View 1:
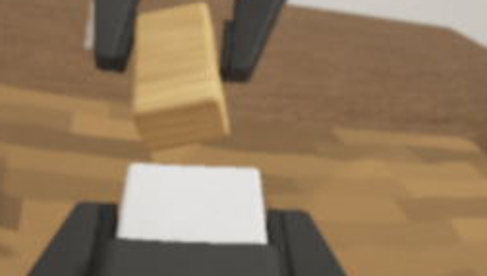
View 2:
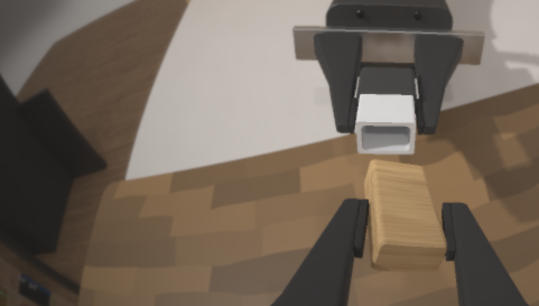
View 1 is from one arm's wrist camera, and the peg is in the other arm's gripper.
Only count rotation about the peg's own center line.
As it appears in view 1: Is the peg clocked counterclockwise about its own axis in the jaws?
yes
